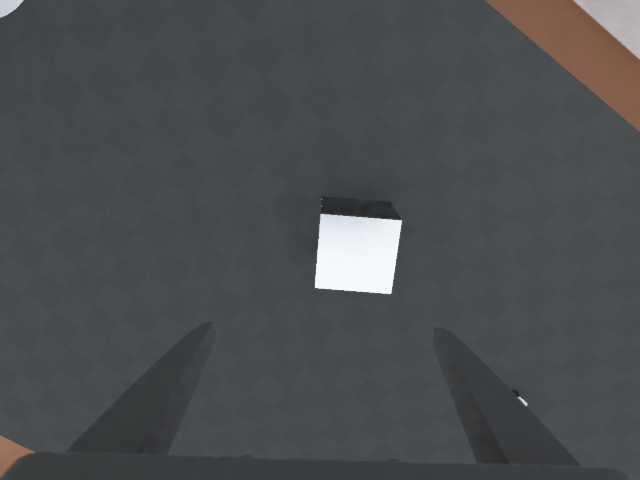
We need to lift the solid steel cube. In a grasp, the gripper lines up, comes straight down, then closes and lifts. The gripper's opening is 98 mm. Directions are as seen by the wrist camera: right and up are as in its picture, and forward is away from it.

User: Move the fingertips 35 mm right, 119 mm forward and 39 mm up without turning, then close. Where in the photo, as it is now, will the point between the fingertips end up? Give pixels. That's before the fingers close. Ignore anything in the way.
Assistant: [369, 242]

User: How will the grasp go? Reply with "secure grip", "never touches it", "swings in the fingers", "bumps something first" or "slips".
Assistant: secure grip

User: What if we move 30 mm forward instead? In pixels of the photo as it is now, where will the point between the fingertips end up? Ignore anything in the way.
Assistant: [323, 319]

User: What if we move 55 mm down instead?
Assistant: [323, 454]
